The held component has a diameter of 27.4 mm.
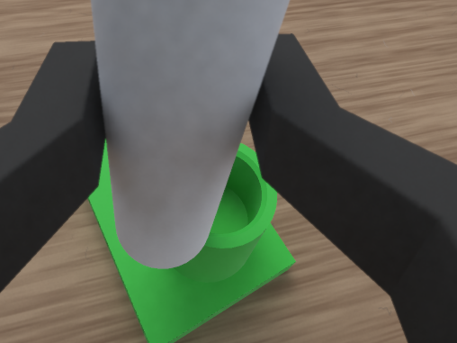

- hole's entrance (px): (219, 187)
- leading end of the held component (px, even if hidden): (163, 221)
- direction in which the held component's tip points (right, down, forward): [-0.10, 0.65, 0.75]
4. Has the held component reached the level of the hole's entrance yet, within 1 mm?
yes
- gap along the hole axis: 0.6 mm
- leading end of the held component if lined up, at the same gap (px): (219, 186)
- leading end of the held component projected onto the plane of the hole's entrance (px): (163, 222)
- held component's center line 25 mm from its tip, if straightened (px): (165, 184)
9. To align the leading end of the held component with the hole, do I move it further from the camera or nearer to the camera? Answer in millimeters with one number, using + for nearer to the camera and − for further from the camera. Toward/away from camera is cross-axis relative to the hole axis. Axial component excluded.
-14.3
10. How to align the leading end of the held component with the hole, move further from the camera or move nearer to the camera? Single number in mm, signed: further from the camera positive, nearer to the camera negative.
14.3
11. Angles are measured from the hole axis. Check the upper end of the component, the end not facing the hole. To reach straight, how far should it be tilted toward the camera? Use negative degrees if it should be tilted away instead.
2°
